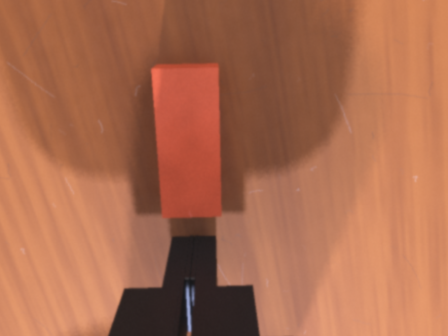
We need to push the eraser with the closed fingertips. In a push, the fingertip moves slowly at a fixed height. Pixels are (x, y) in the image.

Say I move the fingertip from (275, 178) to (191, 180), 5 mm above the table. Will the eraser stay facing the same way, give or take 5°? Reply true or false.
false
